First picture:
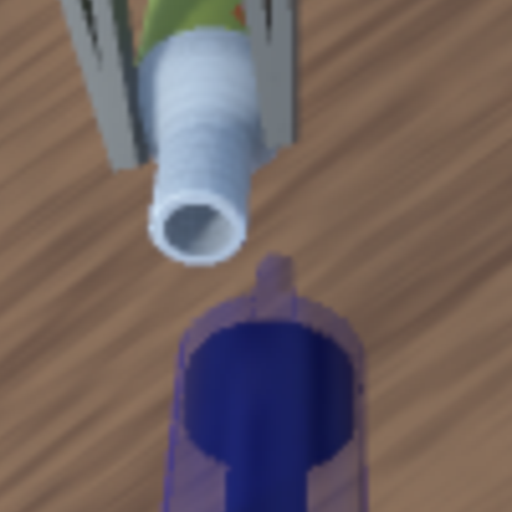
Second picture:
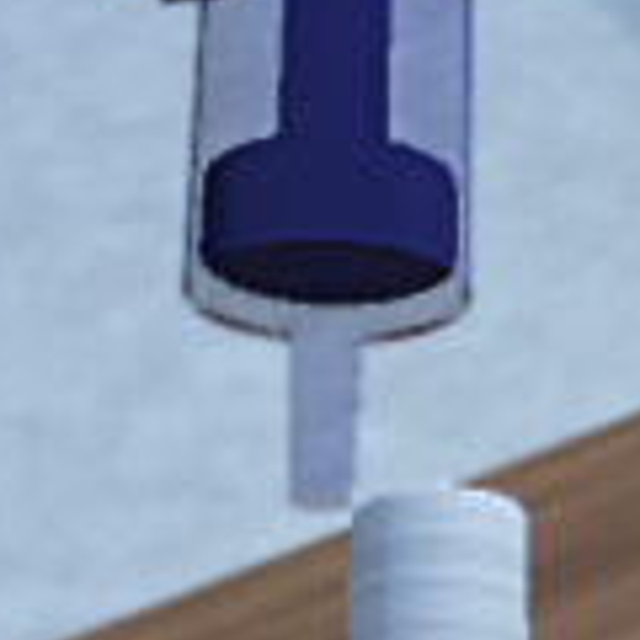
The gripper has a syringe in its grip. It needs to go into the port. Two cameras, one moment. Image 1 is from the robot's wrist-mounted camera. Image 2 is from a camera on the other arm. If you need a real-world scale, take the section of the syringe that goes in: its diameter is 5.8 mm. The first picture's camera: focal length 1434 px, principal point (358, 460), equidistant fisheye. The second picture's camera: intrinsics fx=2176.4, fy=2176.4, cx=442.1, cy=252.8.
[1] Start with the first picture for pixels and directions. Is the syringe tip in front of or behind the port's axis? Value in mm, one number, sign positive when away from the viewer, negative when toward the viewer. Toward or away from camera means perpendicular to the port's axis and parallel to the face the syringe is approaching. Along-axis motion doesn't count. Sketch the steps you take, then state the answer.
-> The first picture: leading end at (276, 267), port at (197, 230)
The second picture: leading end at (319, 503), port at (439, 510)
Let g be the gap along the axis, d the offset away from the first picture's camera, and s the offset to the right in the first picture
s ≈ 10.0 mm
In the first picture it looks 3.5 mm out along the axis: 0.66 g + 0.75 d - 0.03 s = 3.5
In the second picture it looks 0.4 mm out along the axis: 0.96 g - 0.26 d - 0.08 s = 0.4
Solving: g = 2.1 mm, d = 3.2 mm
=> +3.2
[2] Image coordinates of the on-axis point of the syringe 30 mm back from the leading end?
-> (267, 453)
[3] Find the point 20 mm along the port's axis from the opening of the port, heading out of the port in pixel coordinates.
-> (185, 347)
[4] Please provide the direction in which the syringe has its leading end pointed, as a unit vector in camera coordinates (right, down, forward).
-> [-0.01, -0.77, 0.64]
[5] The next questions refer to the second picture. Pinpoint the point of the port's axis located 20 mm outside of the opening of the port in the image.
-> (441, 244)
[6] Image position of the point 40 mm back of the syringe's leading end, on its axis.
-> (336, 15)
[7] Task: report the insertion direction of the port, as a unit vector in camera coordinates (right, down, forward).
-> [-0.01, 0.92, -0.39]
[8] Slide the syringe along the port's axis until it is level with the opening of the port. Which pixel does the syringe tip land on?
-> (318, 532)
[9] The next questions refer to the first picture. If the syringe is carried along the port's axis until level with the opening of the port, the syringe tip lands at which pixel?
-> (276, 255)
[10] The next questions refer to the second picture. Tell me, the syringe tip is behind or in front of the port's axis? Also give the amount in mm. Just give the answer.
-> Behind, 6.2 mm
